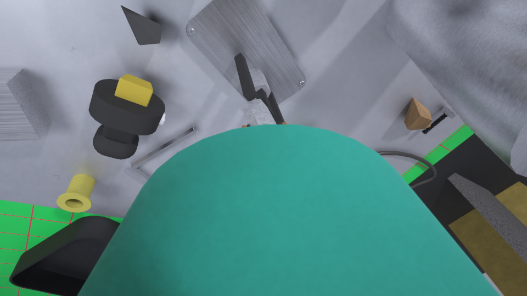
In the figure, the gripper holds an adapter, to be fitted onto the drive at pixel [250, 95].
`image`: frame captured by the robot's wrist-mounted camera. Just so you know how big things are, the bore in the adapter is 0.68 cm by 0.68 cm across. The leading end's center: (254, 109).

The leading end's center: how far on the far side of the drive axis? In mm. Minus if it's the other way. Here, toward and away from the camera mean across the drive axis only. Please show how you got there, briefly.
Leading end at (254, 109), drive at (250, 95)
Gap along the axis ≈ 1.9 mm
Pushed straight on, it lands at (254, 107)
Its miss has a component of 12.2 px away from the camera
Scale that way ≈ 1.39 px/mm
Offset = 12.2 / 1.39 = 8.8 mm
Answer: 8.8

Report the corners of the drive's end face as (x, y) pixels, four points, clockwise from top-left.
(243, 95), (251, 89), (257, 96), (249, 102)

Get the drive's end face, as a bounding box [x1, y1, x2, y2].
[243, 89, 257, 102]

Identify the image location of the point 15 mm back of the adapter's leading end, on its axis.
(261, 122)

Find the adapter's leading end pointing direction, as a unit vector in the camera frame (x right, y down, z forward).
[-0.28, -0.64, 0.72]

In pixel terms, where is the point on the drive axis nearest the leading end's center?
(250, 97)
